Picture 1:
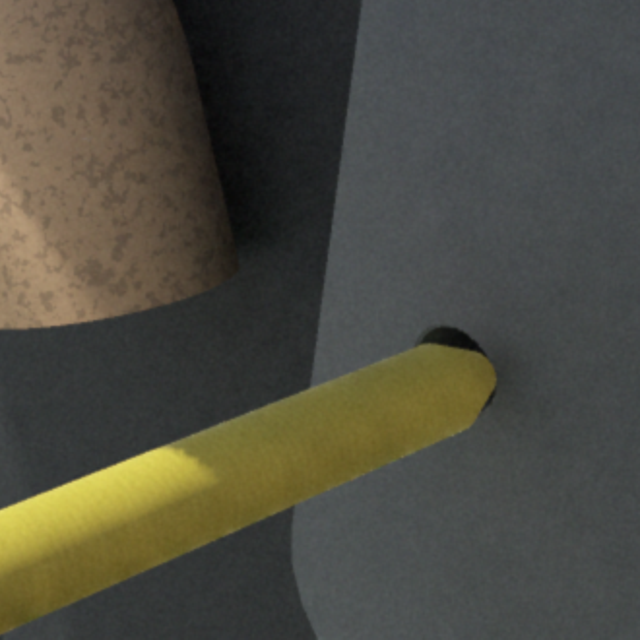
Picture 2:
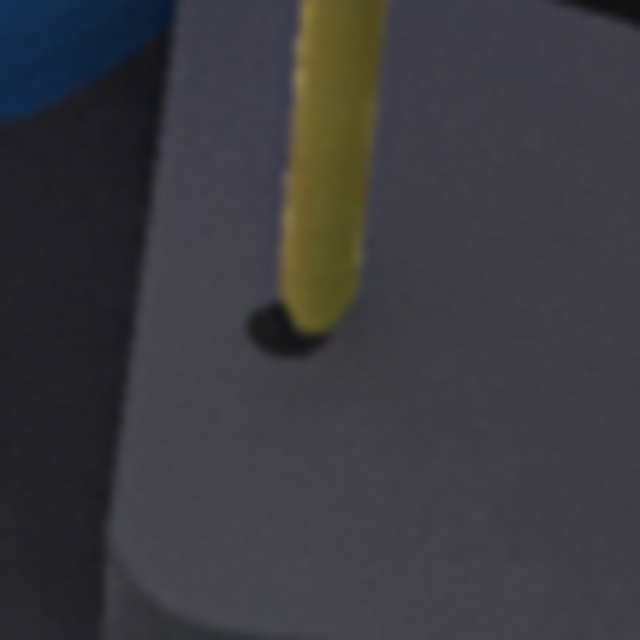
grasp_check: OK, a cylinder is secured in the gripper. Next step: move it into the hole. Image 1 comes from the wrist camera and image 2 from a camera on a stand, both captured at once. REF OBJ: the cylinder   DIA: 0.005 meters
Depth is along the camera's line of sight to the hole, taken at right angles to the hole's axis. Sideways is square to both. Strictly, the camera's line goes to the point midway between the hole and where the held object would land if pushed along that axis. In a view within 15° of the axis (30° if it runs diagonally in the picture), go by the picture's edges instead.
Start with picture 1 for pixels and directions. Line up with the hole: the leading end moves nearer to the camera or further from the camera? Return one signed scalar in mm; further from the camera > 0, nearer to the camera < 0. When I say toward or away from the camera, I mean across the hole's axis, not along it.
+2
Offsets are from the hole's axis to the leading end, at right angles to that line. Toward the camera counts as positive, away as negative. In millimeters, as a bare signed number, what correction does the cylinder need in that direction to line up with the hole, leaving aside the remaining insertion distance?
-2
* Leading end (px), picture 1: (477, 372)
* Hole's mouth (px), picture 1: (453, 372)
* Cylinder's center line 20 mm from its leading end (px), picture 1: (209, 484)
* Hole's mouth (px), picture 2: (289, 328)
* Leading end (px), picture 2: (314, 319)
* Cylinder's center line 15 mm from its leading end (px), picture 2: (331, 150)
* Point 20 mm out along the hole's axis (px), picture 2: (311, 100)
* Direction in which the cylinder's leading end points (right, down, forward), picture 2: [0.04, 0.63, 0.78]
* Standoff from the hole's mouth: 0 mm
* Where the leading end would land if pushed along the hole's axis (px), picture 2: (314, 321)
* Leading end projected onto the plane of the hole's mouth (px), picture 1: (478, 371)
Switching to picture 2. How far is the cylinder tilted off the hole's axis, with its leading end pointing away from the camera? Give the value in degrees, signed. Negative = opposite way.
0.0
